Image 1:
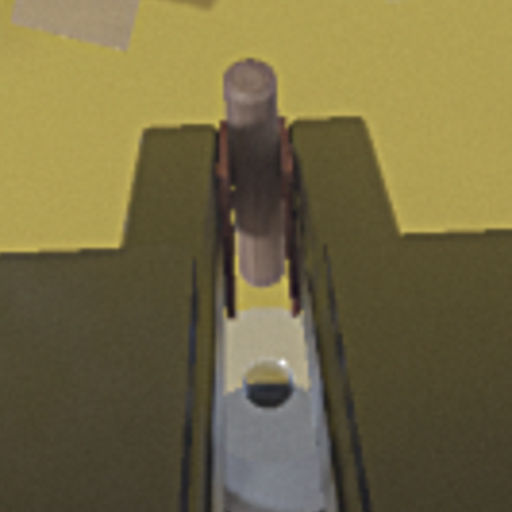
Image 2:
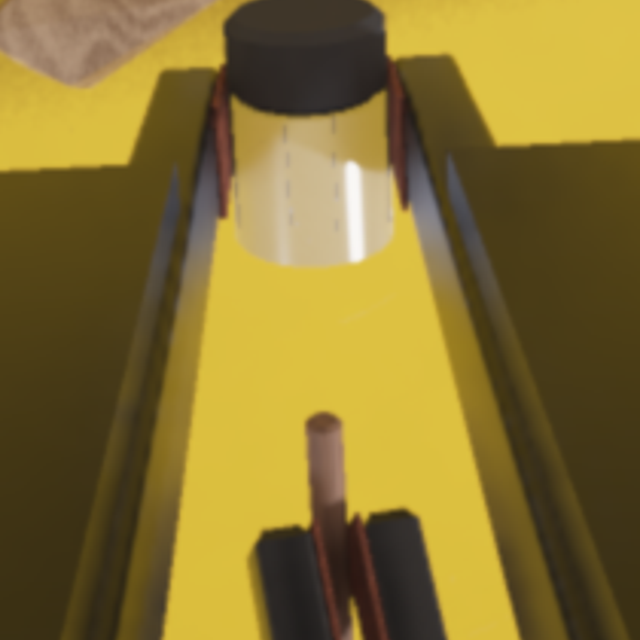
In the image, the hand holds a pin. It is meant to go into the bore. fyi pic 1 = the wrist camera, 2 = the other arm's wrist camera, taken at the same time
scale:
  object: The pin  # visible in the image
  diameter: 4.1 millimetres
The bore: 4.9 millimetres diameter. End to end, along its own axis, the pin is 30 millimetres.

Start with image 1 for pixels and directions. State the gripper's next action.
It's lined up and straight, so push it straight in.
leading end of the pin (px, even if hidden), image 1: (262, 270)
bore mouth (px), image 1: (268, 383)
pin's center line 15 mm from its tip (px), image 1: (256, 180)
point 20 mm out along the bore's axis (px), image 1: (263, 283)
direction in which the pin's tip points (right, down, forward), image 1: [0.10, 0.59, 0.80]
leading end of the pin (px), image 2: (323, 419)
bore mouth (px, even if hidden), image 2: (314, 231)
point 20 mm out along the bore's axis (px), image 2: (322, 402)
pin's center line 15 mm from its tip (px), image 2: (330, 538)
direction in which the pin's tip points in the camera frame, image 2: [-0.08, -0.96, -0.28]
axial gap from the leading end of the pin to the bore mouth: 22.1 mm
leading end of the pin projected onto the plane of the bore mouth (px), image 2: (314, 231)
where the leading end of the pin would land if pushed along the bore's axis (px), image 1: (268, 382)
